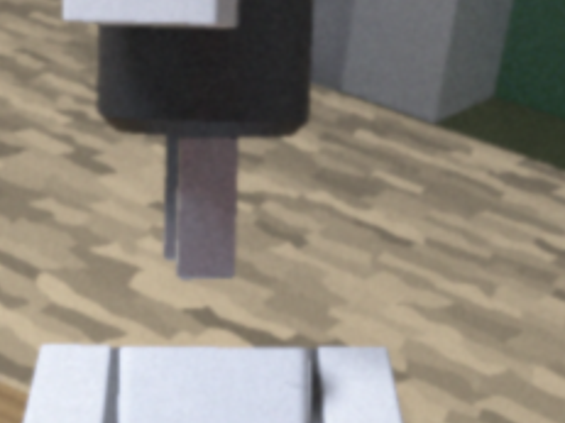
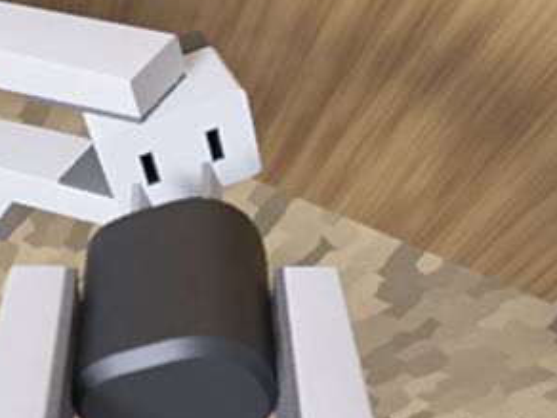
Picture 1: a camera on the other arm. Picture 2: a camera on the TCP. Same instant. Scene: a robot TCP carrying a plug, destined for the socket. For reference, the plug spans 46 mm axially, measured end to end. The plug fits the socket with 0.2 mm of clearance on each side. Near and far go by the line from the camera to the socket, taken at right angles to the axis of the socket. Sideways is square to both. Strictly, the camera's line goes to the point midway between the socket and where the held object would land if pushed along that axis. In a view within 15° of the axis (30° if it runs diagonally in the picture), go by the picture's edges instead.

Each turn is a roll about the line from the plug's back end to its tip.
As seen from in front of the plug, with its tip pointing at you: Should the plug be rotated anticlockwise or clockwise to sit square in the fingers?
Anticlockwise
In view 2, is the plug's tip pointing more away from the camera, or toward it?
Away
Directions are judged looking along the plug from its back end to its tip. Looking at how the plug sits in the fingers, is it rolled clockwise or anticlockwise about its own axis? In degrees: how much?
Anticlockwise, 22°
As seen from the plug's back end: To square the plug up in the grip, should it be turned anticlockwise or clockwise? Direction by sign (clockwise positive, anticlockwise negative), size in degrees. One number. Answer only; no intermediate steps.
+22
